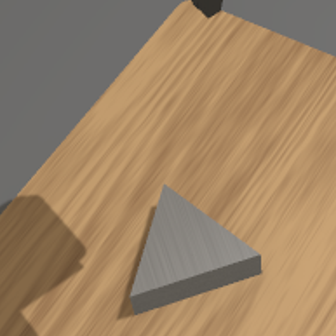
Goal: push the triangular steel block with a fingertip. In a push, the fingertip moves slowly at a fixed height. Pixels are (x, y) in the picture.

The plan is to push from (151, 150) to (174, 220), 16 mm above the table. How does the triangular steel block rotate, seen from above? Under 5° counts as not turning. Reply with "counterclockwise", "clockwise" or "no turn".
no turn
